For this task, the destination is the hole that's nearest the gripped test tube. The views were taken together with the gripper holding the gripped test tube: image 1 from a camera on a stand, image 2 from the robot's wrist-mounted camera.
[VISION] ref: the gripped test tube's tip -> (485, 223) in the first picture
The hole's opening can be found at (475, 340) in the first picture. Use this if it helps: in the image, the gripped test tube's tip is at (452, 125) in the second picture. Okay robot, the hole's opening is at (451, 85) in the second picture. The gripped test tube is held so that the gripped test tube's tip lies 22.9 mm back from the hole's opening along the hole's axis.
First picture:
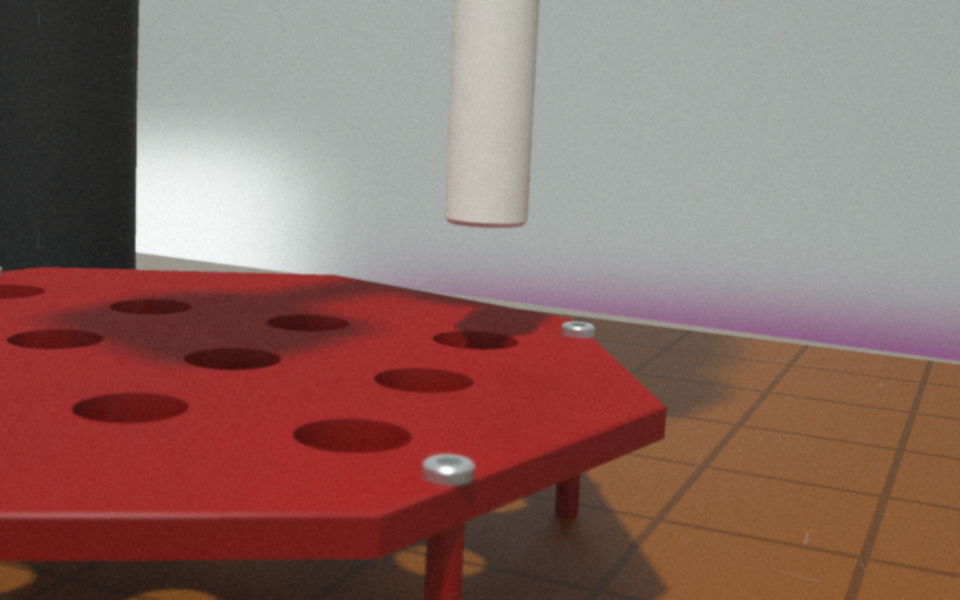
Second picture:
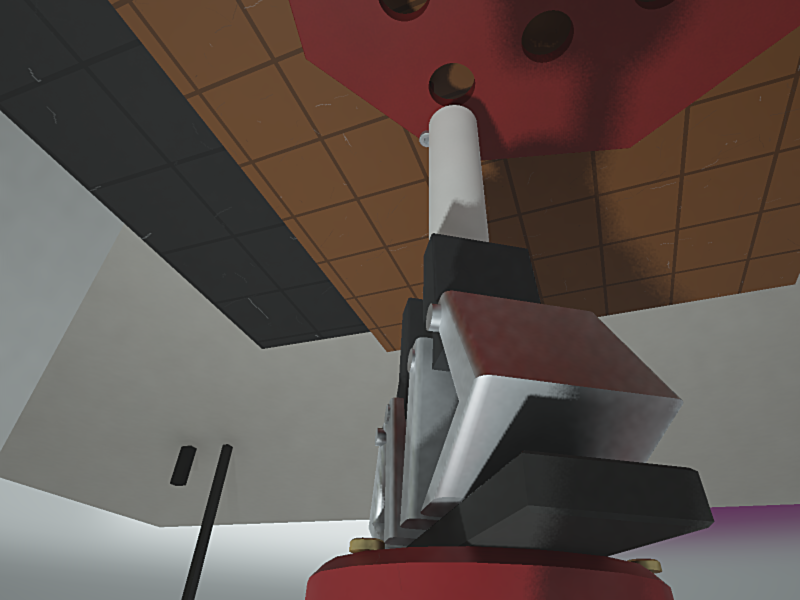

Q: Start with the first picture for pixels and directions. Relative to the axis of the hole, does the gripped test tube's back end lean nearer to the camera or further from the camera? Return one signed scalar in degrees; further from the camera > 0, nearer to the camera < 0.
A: 1
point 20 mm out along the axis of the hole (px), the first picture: (480, 238)
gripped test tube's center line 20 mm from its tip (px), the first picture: (490, 118)
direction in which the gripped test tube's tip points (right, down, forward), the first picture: [-0.05, 0.98, 0.17]
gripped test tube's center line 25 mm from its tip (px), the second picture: (455, 173)
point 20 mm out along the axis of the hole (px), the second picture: (453, 117)
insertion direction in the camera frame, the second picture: [0.04, -0.80, 0.60]
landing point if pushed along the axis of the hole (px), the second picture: (451, 88)
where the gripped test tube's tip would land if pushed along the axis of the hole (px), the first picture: (479, 339)
